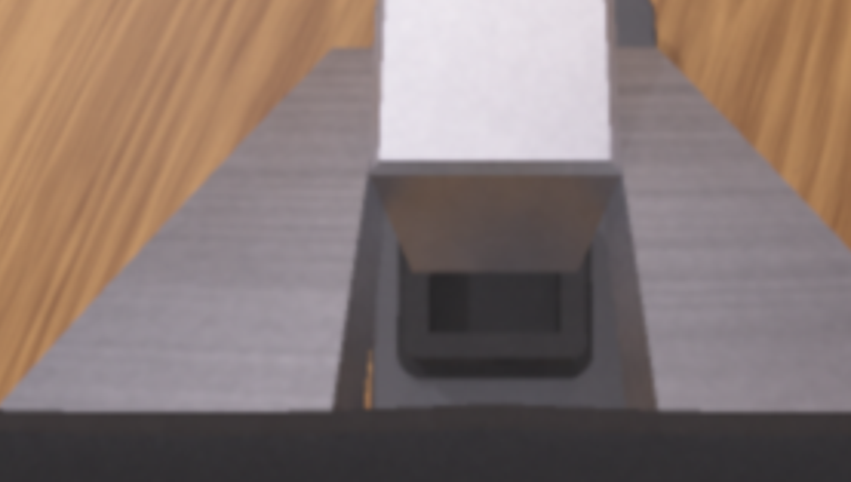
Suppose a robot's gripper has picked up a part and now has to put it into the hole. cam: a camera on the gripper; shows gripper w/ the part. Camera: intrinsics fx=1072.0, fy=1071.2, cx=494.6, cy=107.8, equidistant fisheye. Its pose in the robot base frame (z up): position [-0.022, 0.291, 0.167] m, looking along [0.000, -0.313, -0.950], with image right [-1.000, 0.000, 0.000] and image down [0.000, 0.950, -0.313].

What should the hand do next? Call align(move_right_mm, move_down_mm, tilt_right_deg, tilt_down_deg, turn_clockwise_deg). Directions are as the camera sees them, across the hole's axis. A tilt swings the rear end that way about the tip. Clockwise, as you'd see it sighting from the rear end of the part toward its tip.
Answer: align(0.0, 0.5, 0, 0, 0)
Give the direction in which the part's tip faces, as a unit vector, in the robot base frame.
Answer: [0.00, 0.00, -1.00]
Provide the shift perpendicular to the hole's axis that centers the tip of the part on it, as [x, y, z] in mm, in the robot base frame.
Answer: [0.0, 0.5, 0.0]
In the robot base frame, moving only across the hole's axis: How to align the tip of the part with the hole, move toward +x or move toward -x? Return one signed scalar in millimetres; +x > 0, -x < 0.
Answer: 0.0
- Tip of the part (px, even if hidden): (495, 192)
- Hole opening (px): (494, 268)
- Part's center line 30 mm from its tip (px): (495, 90)
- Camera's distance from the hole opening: 14.3 cm
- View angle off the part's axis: 14 deg
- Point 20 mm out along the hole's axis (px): (494, 239)
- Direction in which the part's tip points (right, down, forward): [0.00, 0.31, 0.95]
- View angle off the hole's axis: 10 deg
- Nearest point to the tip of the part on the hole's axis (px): (494, 198)
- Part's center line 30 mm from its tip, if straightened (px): (495, 90)
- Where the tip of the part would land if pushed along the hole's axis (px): (495, 264)
